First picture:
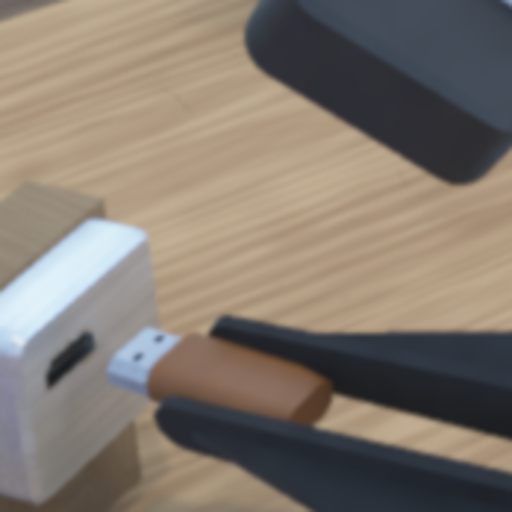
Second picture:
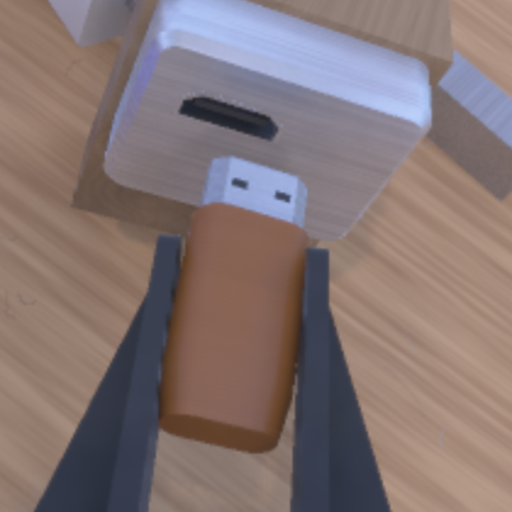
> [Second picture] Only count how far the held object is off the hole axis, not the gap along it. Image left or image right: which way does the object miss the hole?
Image right
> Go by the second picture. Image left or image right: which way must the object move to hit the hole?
Image left
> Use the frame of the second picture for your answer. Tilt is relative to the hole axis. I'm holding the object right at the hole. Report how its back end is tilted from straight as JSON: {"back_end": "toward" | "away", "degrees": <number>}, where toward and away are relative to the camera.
{"back_end": "away", "degrees": 1.6}
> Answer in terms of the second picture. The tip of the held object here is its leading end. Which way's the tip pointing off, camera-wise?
Toward the camera.
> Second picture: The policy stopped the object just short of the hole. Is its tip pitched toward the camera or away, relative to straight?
Its tip is pitched toward the camera.
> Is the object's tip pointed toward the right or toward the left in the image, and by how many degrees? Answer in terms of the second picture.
Toward the right, 2.7°
